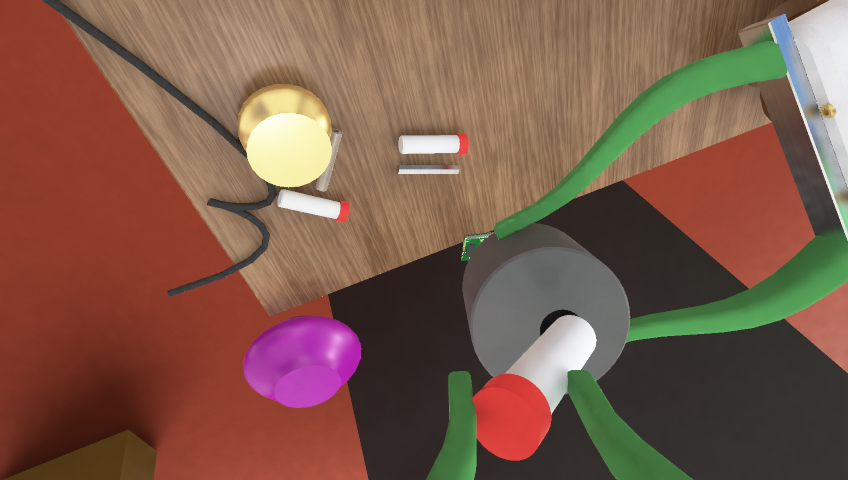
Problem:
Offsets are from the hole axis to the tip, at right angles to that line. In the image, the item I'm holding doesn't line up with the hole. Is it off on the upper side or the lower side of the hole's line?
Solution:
upper
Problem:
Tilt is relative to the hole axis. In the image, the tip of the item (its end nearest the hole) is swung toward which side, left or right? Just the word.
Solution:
right
